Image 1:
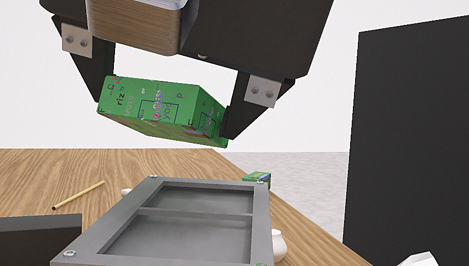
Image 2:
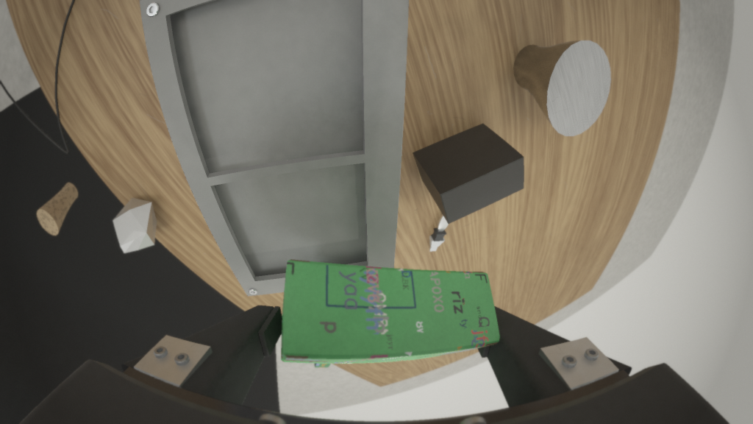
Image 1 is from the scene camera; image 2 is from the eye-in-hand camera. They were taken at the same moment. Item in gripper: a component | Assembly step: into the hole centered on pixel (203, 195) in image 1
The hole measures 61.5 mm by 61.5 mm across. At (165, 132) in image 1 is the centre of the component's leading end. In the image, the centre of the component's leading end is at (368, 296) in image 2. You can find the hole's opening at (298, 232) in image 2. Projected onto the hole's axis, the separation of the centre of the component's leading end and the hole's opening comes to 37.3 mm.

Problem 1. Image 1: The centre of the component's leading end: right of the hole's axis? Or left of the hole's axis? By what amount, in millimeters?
Left, 23.7 mm
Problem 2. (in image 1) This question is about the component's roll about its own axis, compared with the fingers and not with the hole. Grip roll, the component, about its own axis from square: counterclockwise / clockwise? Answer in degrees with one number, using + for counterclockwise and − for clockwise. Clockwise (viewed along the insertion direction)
-20
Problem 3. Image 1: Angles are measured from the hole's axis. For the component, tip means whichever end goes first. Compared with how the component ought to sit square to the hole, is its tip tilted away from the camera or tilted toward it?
Toward it
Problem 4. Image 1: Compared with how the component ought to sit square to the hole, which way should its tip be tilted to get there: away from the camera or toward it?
Away from the camera
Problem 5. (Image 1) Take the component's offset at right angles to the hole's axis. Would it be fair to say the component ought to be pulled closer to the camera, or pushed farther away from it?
pulled
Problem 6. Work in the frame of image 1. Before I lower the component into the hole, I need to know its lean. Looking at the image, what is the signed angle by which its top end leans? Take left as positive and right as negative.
-11°
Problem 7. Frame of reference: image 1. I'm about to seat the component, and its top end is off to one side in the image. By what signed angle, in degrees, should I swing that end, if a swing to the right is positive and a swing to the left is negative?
-11°
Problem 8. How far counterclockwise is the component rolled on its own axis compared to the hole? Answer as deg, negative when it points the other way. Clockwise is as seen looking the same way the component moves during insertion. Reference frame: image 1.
-17
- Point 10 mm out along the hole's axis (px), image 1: (203, 179)
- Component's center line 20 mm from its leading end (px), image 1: (173, 100)
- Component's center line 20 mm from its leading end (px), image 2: (371, 352)
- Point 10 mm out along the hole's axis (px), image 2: (298, 249)
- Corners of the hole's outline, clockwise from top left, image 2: (210, 186), (365, 162), (368, 265), (255, 281)
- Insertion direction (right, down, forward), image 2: [-0.22, -0.64, 0.73]
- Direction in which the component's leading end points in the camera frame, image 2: [-0.06, -0.85, 0.52]
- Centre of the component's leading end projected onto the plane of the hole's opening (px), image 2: (352, 226)
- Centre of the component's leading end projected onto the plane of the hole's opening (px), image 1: (164, 192)
